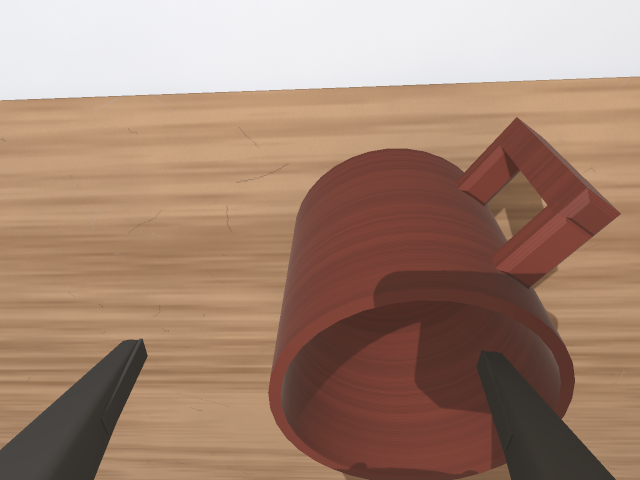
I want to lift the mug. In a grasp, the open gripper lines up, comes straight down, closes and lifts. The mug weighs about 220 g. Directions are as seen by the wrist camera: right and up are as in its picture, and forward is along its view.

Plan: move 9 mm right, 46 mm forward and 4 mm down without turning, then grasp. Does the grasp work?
Yes

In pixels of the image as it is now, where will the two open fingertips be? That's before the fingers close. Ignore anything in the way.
[221, 327] and [456, 334]
